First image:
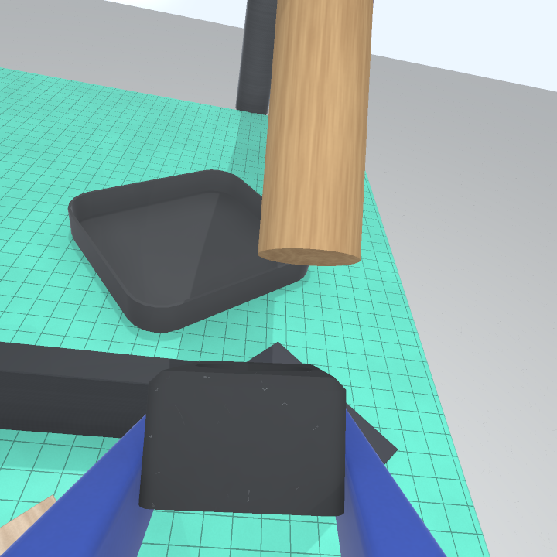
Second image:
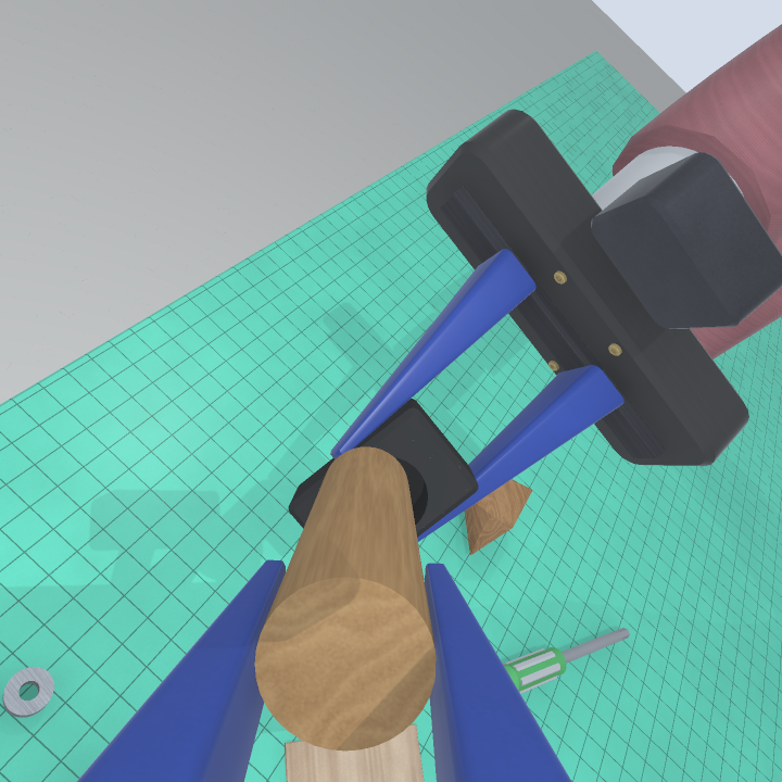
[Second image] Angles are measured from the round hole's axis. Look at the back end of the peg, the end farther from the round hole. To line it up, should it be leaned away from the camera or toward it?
Away
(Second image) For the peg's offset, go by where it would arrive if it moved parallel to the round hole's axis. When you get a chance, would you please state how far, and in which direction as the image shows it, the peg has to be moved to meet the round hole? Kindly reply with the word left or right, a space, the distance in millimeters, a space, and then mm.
right 6.4 mm
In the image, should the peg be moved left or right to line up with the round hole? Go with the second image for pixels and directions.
Right
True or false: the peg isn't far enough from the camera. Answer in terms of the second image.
True
